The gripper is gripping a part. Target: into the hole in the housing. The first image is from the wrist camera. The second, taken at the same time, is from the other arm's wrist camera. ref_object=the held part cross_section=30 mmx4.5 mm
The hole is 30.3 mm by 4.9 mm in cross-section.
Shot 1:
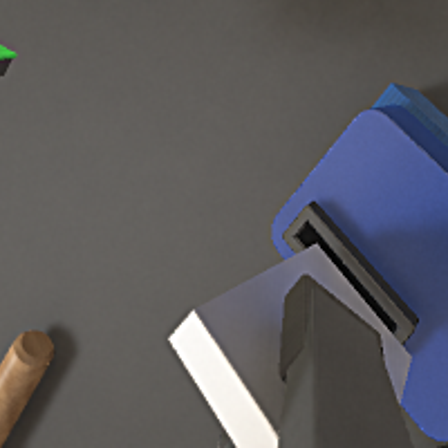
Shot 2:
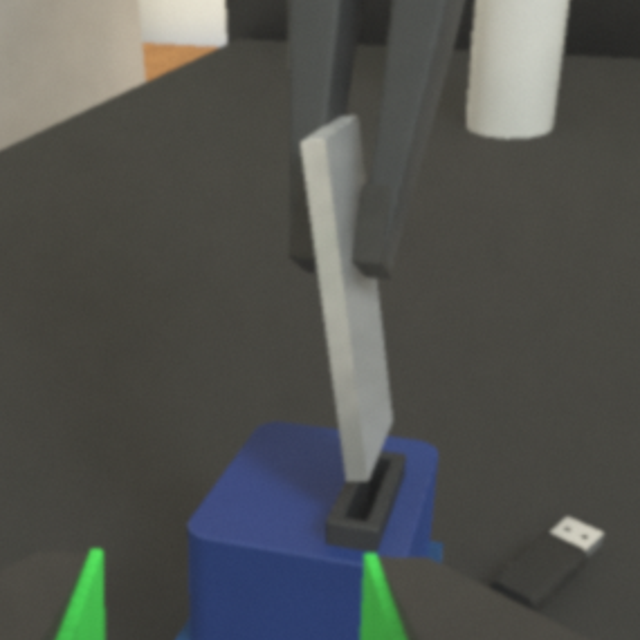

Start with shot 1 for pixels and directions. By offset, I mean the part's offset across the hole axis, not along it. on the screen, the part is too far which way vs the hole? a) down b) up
a
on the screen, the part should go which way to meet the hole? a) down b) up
b
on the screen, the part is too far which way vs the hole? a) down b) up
a
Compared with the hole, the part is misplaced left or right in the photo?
Right
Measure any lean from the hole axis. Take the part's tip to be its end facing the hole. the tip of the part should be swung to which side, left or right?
right
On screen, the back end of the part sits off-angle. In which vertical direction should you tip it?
Down
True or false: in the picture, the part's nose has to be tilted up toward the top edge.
True
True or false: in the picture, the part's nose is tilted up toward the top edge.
False
